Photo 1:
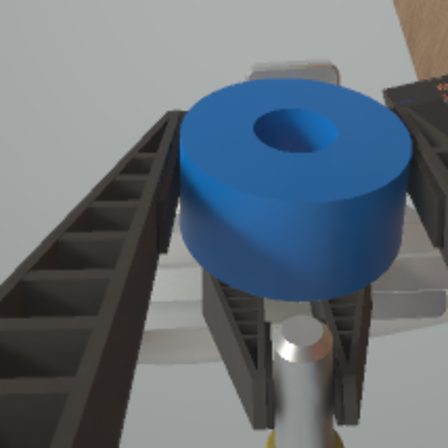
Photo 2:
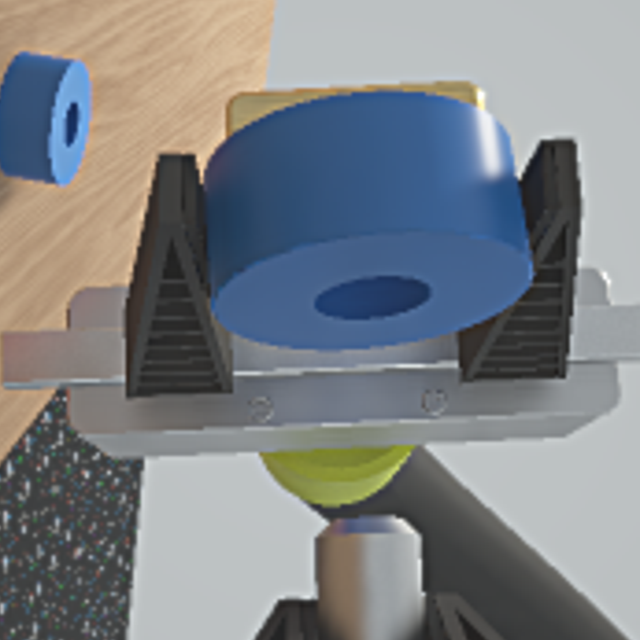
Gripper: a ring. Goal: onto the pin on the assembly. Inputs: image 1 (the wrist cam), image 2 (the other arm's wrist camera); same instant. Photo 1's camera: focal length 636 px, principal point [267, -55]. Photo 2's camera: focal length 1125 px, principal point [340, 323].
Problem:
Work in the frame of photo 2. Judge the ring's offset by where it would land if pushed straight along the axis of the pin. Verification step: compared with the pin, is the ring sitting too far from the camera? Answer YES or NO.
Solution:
YES

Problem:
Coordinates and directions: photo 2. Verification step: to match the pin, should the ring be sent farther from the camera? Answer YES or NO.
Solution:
NO

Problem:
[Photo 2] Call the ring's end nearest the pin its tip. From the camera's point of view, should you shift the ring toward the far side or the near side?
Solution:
The near side

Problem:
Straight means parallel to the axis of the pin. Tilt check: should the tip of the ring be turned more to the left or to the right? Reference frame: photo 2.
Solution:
left

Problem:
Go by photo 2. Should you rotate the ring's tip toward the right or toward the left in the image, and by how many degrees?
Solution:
Toward the left, 4°

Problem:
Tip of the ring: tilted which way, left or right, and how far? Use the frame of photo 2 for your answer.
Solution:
4° to the right

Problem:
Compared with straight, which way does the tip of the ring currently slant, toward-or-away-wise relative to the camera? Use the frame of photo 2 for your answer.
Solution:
Toward the camera

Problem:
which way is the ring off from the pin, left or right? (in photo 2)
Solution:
right

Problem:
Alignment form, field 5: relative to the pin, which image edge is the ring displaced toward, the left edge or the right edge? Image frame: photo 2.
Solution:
Right edge
